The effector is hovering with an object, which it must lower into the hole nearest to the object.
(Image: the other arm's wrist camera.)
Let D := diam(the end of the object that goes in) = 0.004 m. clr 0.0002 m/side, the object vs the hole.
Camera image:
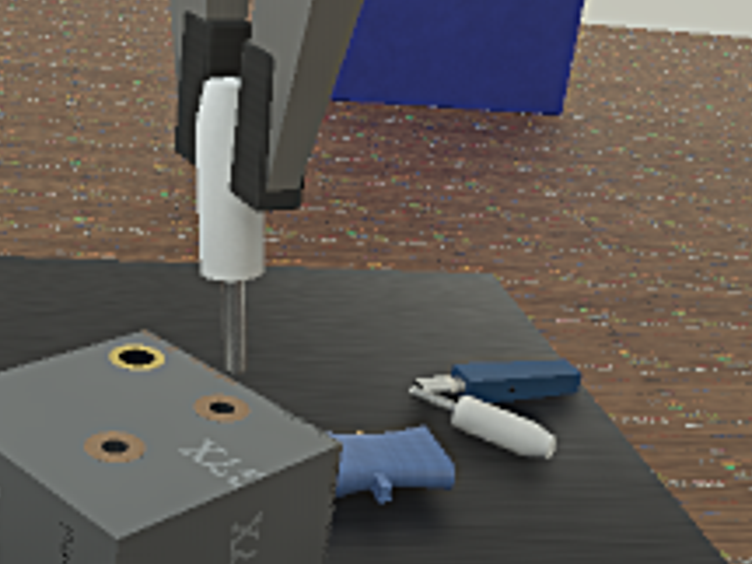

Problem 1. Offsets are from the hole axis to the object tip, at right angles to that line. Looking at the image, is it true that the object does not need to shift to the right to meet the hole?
Yes

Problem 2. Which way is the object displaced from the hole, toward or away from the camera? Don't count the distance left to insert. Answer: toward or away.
toward

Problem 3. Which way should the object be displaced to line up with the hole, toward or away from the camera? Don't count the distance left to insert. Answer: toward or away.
away

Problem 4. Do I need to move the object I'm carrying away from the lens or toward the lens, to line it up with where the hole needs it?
I need to move it away from the lens.

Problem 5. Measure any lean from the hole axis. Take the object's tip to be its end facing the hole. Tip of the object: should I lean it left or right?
Left.

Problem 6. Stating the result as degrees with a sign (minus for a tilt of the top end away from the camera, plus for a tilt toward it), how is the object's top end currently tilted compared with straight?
-2.5°

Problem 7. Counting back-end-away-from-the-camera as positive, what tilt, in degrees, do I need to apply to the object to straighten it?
-2.5 degrees

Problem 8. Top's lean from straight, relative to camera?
2.5° away from the camera.
